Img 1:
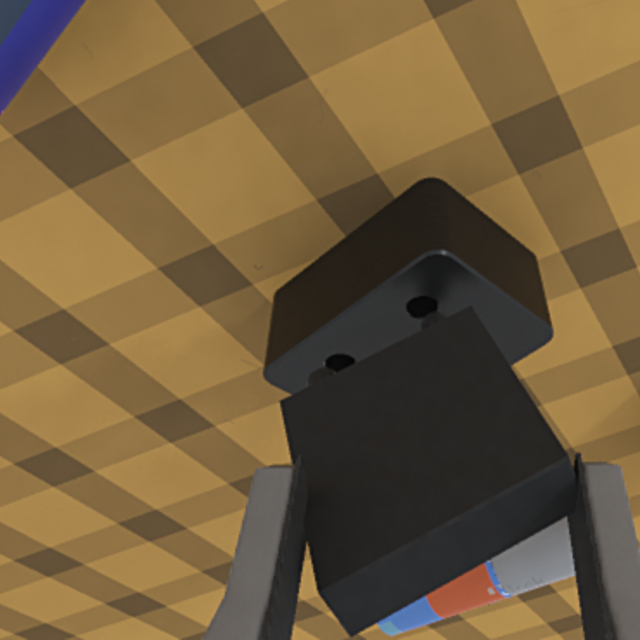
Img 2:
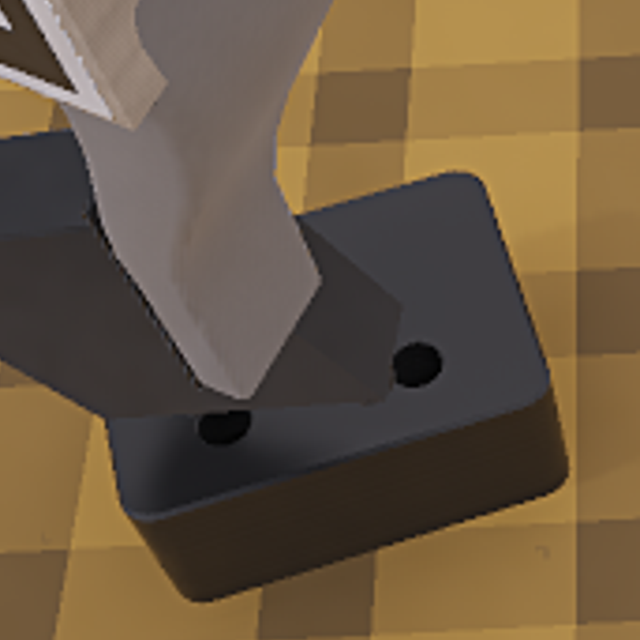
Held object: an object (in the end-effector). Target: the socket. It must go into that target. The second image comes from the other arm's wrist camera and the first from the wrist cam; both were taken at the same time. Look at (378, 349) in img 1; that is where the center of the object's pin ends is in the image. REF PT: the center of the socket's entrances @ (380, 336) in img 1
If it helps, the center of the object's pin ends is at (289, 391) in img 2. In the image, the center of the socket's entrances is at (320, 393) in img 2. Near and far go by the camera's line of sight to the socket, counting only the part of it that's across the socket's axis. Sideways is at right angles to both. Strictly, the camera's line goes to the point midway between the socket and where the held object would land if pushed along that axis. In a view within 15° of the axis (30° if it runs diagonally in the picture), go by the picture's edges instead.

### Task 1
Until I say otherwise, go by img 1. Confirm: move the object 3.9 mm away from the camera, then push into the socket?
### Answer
Not yet. Tilt the object's back end 13° left and 15° away from the camera, pivoting on its tip. Twist it 26° counterclockwise, as seen from its back end. Then make that move, and push it straight in.

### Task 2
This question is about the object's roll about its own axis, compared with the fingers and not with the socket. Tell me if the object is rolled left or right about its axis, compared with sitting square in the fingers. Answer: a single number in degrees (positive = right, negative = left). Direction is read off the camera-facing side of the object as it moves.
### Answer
-20

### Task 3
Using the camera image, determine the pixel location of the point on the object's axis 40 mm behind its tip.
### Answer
(451, 526)

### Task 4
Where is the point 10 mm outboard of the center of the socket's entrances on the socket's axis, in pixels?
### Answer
(380, 381)

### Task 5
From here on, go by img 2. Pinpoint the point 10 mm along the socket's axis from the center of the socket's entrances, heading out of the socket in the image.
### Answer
(298, 341)

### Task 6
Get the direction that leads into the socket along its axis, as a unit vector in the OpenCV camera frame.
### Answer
[0.03, 0.53, 0.85]

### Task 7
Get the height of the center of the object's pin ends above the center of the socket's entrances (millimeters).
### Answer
6.2 mm

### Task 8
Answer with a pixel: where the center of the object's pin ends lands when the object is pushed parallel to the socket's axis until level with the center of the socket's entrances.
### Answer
(303, 421)

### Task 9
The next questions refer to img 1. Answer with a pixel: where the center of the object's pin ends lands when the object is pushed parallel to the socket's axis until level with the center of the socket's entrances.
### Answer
(378, 322)
